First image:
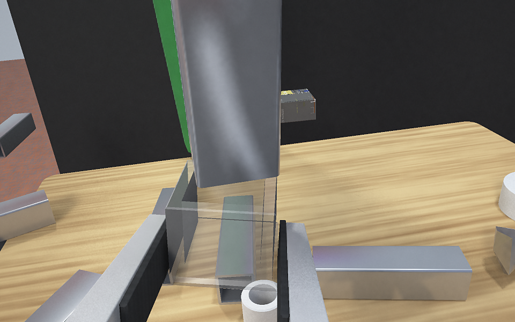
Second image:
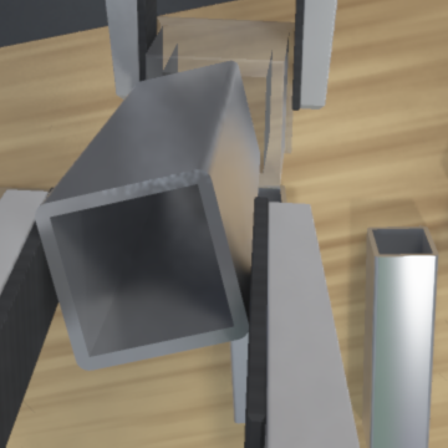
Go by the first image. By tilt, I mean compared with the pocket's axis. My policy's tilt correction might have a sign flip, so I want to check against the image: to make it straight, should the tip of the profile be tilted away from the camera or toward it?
The tip should be tilted toward the camera.

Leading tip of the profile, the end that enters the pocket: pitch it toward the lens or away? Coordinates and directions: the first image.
Toward the lens

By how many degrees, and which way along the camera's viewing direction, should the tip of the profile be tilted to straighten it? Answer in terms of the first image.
9° toward the camera

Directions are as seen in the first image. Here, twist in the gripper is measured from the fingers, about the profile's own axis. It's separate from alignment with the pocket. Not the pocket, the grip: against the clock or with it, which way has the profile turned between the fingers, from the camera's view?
against

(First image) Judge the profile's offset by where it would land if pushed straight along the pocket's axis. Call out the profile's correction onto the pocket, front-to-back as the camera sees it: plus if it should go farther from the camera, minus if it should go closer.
+4.1 mm

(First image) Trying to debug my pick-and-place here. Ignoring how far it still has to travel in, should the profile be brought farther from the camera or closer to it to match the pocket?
Farther

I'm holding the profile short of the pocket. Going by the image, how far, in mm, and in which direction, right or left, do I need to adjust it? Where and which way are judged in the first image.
1.5 mm, left

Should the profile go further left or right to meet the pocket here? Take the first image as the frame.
left

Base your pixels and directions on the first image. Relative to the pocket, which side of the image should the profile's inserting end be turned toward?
Left

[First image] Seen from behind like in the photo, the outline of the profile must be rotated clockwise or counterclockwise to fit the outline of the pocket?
clockwise

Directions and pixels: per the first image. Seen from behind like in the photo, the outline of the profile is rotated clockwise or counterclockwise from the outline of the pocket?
counterclockwise
